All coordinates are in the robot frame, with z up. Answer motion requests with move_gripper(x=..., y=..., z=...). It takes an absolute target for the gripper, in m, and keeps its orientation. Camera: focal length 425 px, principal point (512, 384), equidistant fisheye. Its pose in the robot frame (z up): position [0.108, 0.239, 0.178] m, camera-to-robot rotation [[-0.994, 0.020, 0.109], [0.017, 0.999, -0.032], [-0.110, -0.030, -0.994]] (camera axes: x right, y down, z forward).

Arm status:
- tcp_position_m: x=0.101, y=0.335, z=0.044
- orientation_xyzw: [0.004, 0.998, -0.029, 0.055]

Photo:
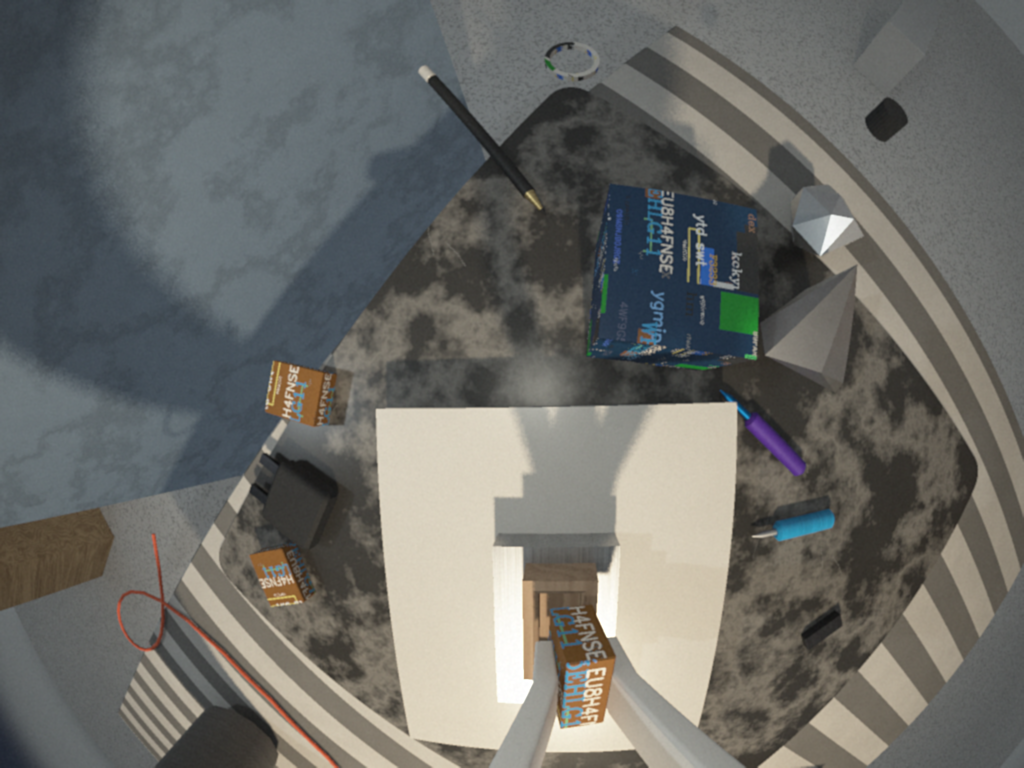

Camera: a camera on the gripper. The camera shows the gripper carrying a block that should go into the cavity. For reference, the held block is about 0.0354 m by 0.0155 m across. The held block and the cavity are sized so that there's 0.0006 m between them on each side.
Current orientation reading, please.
[0.004, 0.998, -0.029, 0.055]
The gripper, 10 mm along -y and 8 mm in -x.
move_gripper(x=0.093, y=0.325, z=0.044)
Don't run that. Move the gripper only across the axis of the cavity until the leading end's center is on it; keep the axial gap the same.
move_gripper(x=0.104, y=0.337, z=0.044)
